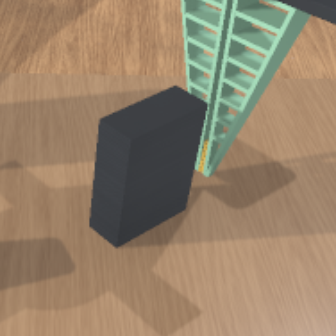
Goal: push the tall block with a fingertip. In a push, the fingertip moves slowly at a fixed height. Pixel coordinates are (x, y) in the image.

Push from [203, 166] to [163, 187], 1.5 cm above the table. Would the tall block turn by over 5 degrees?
No.
